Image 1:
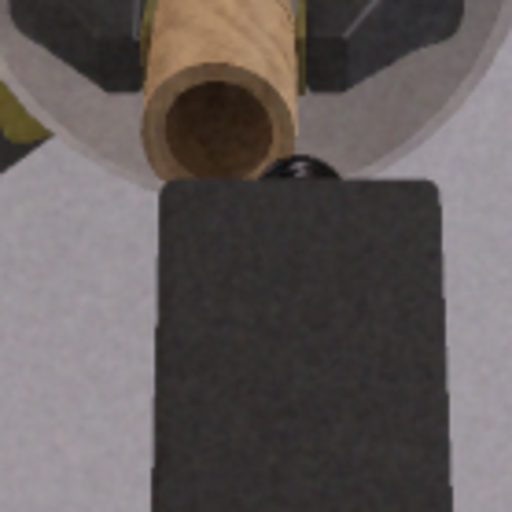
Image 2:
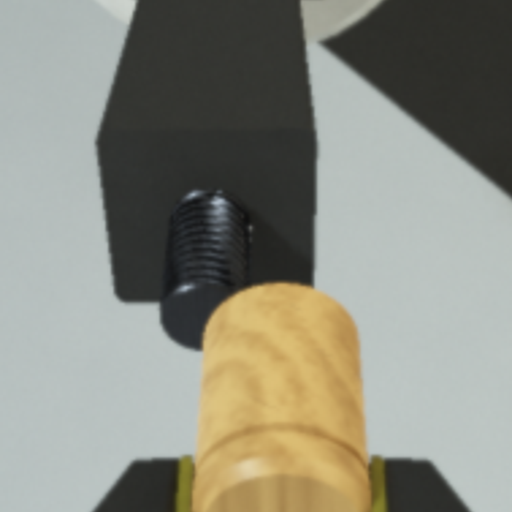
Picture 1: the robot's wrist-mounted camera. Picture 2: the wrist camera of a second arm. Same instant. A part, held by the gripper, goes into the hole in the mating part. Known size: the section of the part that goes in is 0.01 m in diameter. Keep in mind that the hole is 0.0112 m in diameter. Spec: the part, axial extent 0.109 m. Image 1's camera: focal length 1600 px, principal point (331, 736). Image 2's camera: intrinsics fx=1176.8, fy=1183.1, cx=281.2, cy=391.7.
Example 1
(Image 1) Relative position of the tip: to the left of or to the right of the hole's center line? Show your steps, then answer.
Tip at (300, 197), hole at (218, 137)
Gap along the axis ≈ 7.0 mm
Pushed straight in, it lands at (300, 160)
Its miss has a component of 82.4 px to the right
Scale that way ≈ 9.67 px/mm
Offset = 82.4 / 9.67 = 8.5 mm
Answer: right
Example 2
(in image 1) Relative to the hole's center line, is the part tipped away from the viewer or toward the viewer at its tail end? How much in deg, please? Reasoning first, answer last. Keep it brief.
Tip at (300, 197)
30 mm back along its center line: (301, 378)
If it were straight, that would be at (300, 379)
The difference has a component of 1.4 px toward the viewer
At about 9.17 px/mm, that's 1.4 / 9.17 = 0.2 mm
Its tail end leans asin(0.2 / 30) = 0° that way
Answer: 0°
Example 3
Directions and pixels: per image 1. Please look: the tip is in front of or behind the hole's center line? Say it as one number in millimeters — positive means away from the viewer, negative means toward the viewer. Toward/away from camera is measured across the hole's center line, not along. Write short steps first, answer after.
Image 1: tip at (300, 197), hole at (218, 137)
Image 2: tip at (203, 320), hole at (281, 345)
Let g be the gap along the axis, d the offset away from image 1's camera, and s the offset to the right in image 1
s ≈ 8.5 mm
In image 1 it looks 4.9 mm out along the axis: 0.49 g + 0.87 d - 0.04 s = 4.9
In image 2 it looks 2.7 mm out along the axis: 0.66 g - 0.75 d - 0.04 s = 2.7
Solving: g = 7.0 mm, d = 2.1 mm
Answer: +2.1
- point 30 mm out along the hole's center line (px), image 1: (207, 308)
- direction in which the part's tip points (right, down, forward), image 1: [-0.02, -0.76, 0.65]
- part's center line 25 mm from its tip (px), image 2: (212, 188)
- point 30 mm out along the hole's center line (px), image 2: (281, 180)
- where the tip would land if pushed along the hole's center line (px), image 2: (200, 364)
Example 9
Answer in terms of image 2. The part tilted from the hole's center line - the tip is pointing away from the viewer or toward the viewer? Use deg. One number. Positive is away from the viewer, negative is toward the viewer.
0
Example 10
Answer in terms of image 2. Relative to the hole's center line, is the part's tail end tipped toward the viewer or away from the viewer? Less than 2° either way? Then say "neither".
neither
